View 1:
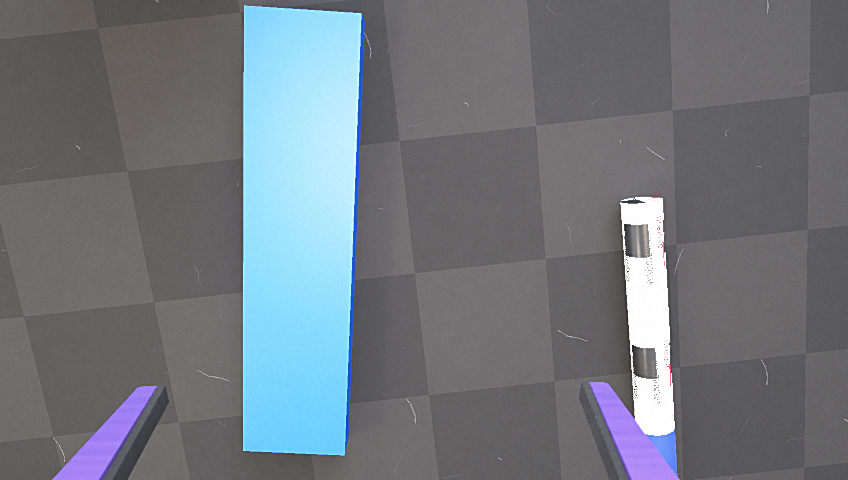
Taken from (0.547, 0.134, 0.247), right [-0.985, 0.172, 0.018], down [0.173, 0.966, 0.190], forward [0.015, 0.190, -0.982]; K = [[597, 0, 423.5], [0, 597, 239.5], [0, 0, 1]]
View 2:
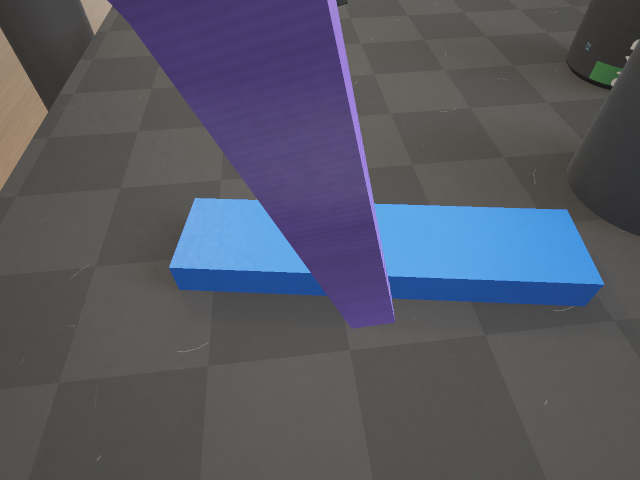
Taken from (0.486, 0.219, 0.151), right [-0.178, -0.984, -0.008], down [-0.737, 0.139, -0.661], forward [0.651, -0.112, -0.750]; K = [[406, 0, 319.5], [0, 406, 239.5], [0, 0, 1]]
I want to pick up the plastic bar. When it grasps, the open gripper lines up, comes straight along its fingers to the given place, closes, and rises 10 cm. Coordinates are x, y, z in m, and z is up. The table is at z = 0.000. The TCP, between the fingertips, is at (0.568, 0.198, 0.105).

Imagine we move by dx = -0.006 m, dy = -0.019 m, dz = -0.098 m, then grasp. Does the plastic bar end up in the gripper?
No

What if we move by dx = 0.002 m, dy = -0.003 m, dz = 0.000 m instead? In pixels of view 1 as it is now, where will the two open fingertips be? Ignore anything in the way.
(157, 383) and (571, 379)

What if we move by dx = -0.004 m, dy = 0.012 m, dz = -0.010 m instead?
(207, 415) and (589, 411)

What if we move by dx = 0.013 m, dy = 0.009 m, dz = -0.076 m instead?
(220, 331) and (494, 329)

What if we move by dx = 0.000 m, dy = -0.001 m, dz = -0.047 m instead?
(224, 327) and (540, 325)

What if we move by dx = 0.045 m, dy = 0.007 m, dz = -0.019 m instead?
(49, 410) and (412, 407)
